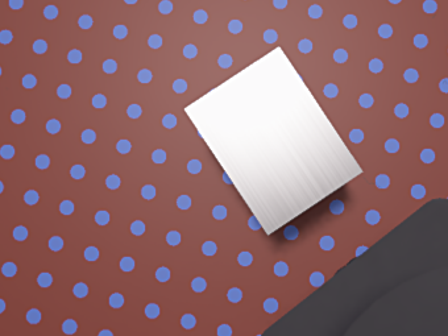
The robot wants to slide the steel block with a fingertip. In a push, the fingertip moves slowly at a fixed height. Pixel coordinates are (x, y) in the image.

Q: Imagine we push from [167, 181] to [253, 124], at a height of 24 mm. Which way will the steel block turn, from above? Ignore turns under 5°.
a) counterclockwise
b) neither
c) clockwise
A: c
